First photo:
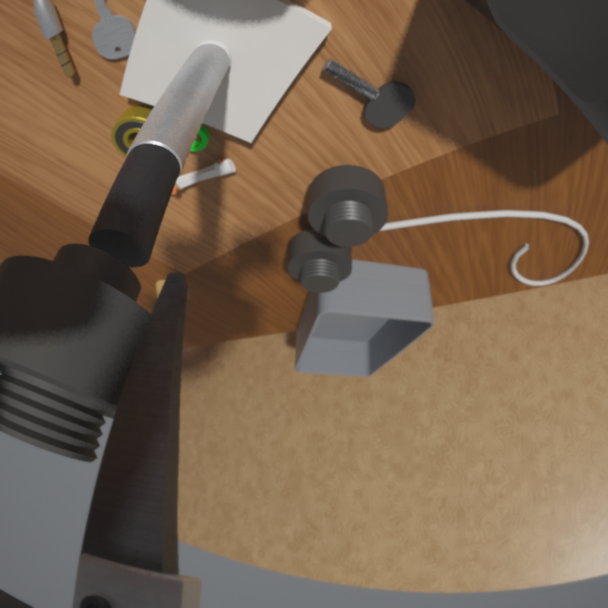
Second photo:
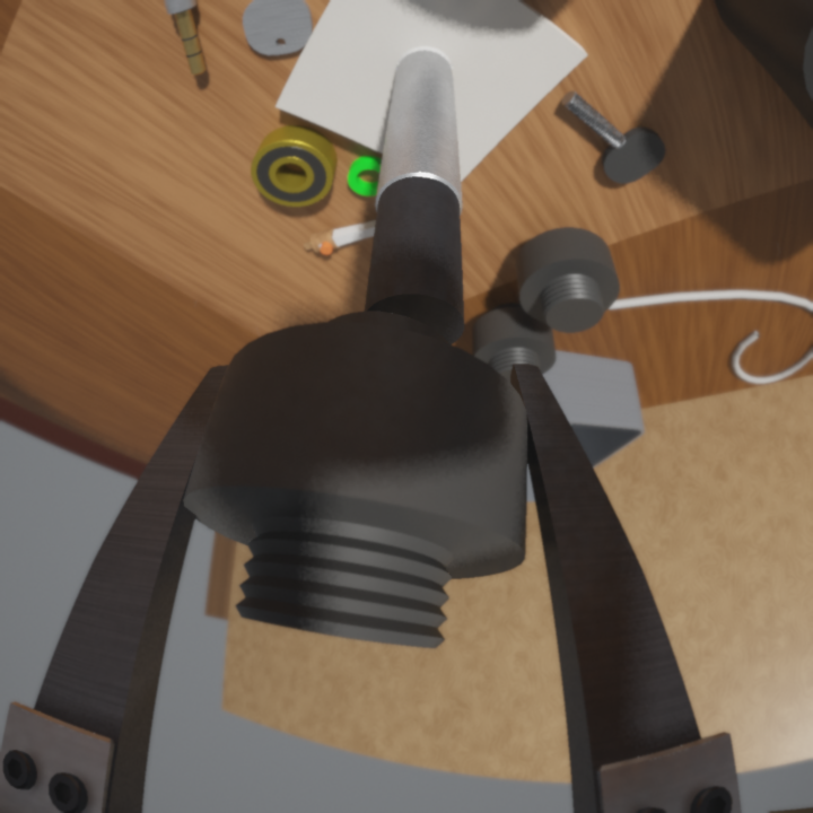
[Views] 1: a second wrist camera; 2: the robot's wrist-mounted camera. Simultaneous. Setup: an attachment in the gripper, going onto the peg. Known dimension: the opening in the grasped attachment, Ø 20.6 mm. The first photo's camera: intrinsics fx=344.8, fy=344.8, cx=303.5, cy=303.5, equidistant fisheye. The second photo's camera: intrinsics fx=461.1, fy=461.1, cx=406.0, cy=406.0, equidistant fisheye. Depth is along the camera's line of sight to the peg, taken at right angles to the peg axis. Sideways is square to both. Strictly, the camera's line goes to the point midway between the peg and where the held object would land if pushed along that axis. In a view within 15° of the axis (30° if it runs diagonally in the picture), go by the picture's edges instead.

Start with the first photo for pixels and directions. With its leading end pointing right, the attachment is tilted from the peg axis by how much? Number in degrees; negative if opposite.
6
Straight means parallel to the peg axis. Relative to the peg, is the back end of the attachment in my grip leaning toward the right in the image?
No
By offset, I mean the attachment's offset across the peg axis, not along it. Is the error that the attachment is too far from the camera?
Yes
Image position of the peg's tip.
x=118, y=249
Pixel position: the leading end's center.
x=98, y=272
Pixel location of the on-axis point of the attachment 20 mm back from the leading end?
x=71, y=337
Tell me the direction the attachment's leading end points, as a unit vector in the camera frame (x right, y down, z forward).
[0.11, -0.86, 0.50]
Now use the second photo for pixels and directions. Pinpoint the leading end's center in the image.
x=383, y=359
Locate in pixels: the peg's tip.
x=413, y=326
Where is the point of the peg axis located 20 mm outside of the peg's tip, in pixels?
x=409, y=424
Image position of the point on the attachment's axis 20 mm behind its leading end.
x=365, y=459
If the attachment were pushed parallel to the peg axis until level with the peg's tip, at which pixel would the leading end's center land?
x=385, y=329
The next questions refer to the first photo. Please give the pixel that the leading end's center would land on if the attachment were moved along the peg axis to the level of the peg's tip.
x=105, y=252
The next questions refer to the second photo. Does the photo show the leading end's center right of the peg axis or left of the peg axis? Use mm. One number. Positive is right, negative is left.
-5.2
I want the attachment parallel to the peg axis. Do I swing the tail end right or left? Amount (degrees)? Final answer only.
4° right
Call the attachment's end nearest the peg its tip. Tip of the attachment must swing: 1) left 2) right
1
